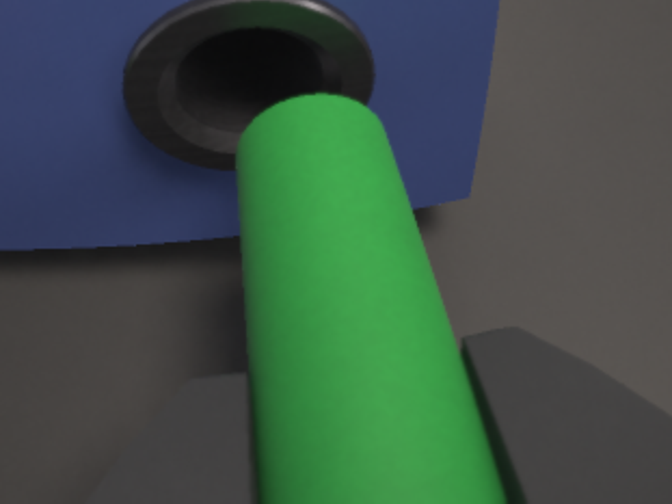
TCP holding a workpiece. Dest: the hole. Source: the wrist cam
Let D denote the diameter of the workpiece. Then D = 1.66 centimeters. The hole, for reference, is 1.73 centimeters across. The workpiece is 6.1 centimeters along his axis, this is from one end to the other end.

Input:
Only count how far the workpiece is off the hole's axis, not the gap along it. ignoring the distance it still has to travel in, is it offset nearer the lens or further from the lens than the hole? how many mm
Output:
further from the lens, 4 mm
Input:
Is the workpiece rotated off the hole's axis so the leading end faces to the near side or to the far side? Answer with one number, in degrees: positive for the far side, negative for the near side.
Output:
10.7
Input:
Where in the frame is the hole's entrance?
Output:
[250, 95]
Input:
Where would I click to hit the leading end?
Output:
[309, 144]
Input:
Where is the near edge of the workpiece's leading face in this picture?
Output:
[304, 99]
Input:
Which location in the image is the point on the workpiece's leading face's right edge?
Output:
[365, 134]
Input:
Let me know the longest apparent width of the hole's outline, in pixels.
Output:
152
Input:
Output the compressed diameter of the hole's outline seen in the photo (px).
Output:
103
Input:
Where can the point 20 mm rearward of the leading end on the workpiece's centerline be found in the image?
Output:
[336, 278]
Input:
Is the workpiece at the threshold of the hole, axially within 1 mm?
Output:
no
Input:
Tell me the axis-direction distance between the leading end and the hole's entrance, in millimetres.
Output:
5
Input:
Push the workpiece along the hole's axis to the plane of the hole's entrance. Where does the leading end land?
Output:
[303, 108]
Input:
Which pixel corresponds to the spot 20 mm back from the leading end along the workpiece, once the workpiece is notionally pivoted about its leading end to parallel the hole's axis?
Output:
[336, 299]
